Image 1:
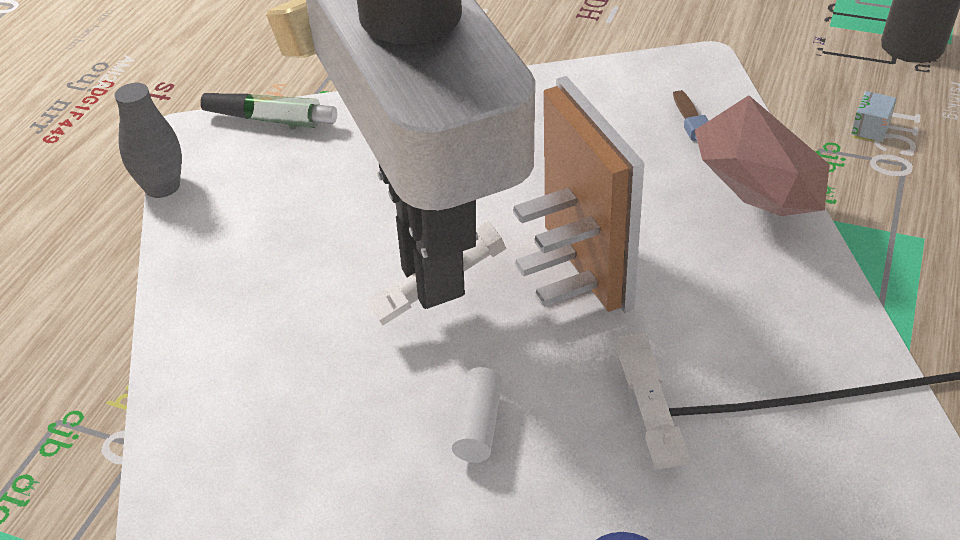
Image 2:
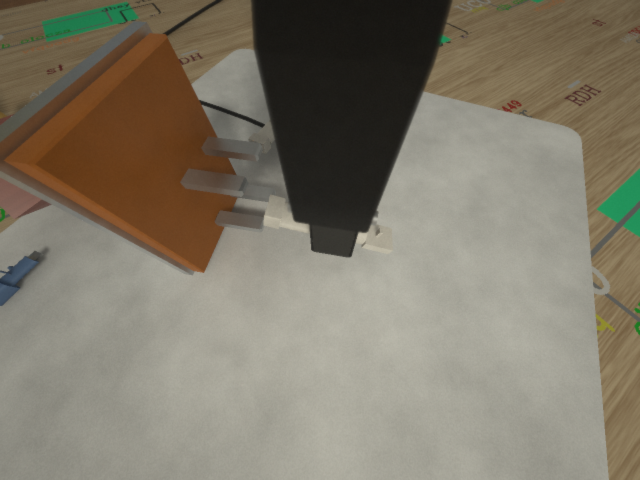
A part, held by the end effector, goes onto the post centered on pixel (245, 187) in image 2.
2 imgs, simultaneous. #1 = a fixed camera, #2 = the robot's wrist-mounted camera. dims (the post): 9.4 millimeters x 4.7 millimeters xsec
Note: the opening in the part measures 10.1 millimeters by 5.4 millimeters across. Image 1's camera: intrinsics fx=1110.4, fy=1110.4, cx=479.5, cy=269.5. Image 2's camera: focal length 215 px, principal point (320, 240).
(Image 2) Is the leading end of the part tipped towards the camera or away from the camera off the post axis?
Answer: Towards
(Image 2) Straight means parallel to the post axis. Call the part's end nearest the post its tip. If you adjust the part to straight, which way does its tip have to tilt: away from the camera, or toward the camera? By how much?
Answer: Away from the camera, 15.1 degrees
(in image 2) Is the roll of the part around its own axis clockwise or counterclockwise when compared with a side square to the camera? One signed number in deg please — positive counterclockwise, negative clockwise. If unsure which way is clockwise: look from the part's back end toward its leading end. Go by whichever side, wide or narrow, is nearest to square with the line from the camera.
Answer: -34.1
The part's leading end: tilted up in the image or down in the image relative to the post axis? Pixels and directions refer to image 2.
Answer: Up
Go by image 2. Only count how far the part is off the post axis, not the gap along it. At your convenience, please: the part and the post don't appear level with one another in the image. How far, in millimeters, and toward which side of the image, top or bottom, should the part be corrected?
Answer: Toward the top, 10.1 mm
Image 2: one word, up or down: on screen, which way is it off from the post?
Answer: down
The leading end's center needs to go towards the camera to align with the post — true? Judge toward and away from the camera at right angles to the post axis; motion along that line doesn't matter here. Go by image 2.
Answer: Yes
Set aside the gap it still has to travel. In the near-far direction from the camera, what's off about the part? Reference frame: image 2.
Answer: It's too far from the camera.
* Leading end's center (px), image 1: (497, 234)
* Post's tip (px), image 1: (516, 215)
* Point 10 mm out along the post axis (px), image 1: (498, 221)
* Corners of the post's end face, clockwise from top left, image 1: (513, 209), (519, 217), (519, 221), (513, 212)
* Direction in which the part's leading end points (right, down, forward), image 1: [0.84, -0.54, 0.09]
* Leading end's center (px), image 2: (266, 209)
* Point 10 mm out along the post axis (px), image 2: (264, 189)
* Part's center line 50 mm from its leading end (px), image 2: (352, 231)
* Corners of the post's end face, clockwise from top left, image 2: (247, 180), (248, 183), (243, 194), (242, 190)
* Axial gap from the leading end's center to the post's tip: 9.3 mm
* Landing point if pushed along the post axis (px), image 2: (250, 207)
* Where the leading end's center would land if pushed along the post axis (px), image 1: (513, 229)
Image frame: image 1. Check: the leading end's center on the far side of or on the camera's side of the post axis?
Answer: Far side
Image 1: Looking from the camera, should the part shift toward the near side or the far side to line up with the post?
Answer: Near side
